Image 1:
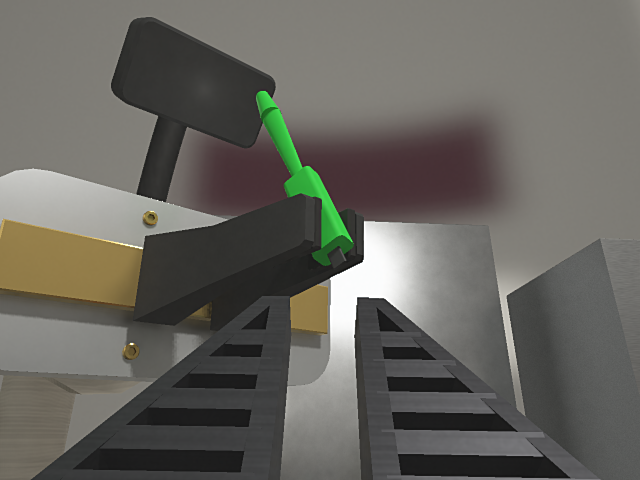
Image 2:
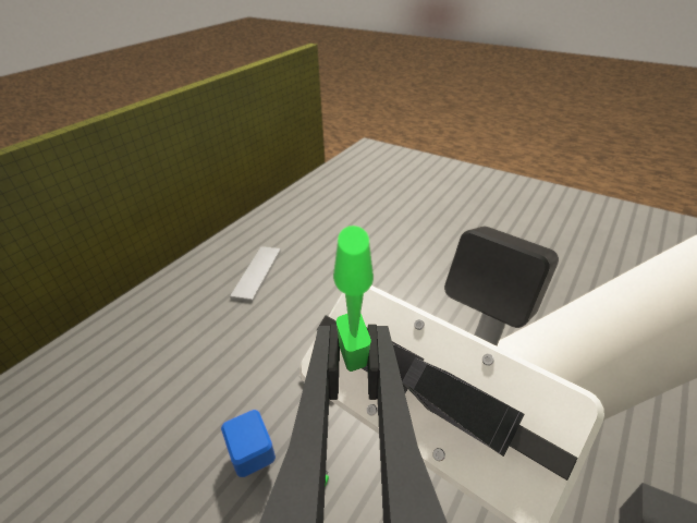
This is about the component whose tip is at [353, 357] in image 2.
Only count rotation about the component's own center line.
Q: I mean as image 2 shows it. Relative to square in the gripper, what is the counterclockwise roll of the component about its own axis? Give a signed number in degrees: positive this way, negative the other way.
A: 19

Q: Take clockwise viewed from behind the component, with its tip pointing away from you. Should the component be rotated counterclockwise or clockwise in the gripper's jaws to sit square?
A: clockwise
